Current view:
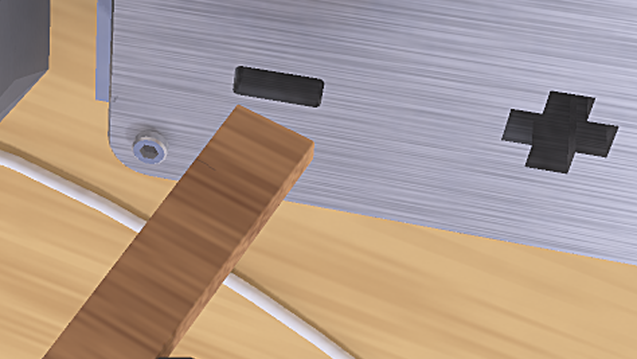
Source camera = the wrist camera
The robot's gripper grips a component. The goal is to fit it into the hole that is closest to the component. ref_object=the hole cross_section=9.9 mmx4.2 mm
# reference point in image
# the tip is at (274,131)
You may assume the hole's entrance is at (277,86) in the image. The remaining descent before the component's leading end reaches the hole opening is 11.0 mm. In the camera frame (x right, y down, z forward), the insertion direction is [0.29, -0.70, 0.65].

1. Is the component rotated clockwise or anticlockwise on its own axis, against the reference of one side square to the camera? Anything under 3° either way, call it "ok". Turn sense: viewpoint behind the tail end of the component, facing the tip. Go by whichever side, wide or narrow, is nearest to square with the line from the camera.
Anticlockwise
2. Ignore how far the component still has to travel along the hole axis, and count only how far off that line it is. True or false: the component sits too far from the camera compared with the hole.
False
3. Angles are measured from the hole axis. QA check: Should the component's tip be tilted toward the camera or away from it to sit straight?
The tip should be tilted 17° away from the camera.
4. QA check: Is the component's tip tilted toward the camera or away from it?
The tip is tilted 17° toward the camera.
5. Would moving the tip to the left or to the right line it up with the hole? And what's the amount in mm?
1 mm left
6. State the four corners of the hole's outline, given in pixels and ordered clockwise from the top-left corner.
(235,64), (325,79), (320,108), (232,93)
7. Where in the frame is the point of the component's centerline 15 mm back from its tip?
(196,237)
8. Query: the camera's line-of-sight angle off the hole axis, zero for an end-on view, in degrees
40
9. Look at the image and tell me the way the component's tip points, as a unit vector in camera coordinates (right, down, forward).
[0.60, -0.74, 0.32]
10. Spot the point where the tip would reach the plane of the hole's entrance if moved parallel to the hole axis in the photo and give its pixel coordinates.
(291,67)
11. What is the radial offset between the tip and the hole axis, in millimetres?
3
